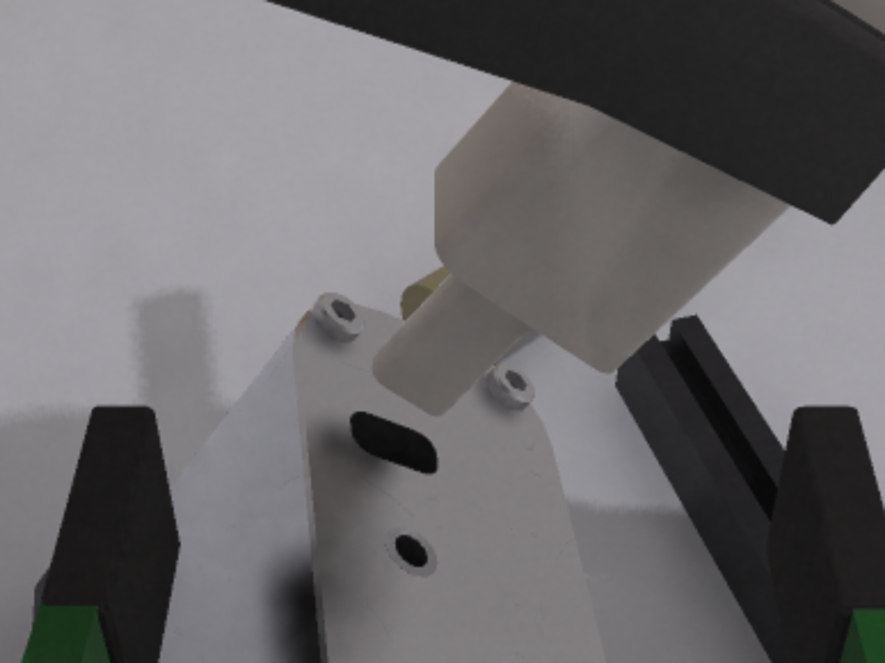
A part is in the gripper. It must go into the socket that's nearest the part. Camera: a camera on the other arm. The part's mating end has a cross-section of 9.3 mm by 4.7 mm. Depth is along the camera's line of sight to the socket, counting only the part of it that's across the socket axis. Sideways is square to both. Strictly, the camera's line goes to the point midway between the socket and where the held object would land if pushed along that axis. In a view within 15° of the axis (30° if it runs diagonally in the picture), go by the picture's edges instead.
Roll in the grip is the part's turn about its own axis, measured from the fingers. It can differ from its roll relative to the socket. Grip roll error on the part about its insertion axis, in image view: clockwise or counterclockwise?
clockwise

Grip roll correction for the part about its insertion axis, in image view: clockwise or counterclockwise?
counterclockwise

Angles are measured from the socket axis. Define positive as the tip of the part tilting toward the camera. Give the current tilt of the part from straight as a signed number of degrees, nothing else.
3

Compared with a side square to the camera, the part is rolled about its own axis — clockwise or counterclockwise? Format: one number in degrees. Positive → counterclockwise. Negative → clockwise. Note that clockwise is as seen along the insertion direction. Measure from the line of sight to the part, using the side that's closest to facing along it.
24

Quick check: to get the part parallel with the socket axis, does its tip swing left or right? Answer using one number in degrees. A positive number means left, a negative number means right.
-3

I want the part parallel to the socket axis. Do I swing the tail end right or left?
Left

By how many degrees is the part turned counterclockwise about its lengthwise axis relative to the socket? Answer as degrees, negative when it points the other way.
-11

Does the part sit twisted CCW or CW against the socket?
It sits twisted 11° CW.

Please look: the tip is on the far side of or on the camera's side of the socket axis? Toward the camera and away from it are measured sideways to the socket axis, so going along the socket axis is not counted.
Far side

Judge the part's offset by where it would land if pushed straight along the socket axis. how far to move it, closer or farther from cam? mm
closer, 2 mm
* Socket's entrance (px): (394, 442)
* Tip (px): (407, 387)
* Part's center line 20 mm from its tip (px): (535, 255)
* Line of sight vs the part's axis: 60°
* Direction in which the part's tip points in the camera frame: [-0.61, 0.62, 0.49]
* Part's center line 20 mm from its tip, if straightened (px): (523, 252)
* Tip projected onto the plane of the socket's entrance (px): (380, 417)
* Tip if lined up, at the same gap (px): (421, 412)
